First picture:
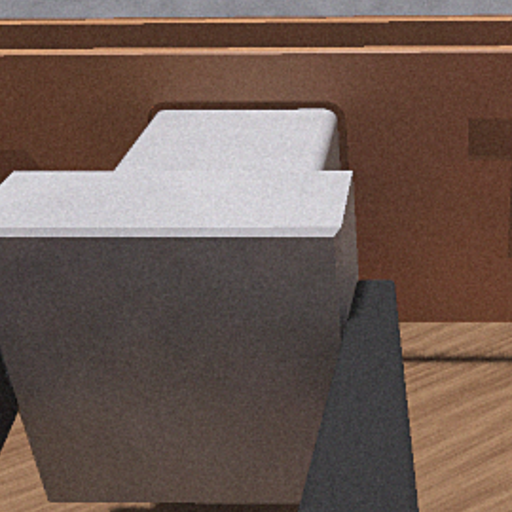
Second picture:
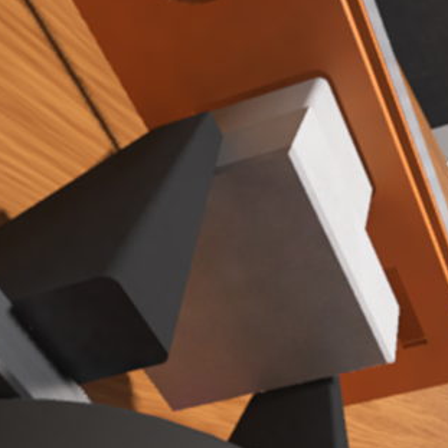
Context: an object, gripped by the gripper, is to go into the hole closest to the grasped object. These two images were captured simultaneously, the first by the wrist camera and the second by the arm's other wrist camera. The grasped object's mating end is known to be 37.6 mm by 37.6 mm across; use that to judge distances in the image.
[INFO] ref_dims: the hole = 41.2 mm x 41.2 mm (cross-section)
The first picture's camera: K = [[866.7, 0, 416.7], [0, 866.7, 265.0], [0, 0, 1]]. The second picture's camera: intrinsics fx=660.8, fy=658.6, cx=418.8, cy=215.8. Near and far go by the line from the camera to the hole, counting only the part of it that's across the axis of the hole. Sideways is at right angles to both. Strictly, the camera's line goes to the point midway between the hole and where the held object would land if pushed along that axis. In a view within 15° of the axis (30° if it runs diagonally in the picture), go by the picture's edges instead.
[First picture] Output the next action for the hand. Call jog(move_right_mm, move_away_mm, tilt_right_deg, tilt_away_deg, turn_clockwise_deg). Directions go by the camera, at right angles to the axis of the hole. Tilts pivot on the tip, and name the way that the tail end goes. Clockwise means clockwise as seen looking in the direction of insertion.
jog(0.1, 0.6, 0, 0, 0)

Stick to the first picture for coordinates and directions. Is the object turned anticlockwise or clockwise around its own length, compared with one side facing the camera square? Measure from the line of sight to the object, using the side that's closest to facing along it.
Anticlockwise
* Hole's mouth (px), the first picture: [255, 192]
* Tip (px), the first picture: [254, 192]
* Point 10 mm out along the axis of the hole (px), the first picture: [246, 213]
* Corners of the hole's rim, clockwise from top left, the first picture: [144, 102], [344, 100], [355, 273], [175, 273]
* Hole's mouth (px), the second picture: [286, 154]
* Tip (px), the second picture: [288, 156]
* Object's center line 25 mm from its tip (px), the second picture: [268, 200]
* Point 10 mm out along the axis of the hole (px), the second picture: [279, 170]
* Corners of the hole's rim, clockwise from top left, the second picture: [187, 110], [326, 65], [380, 195], [252, 231]
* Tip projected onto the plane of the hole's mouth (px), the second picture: [289, 154]
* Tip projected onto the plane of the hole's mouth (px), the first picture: [255, 189]
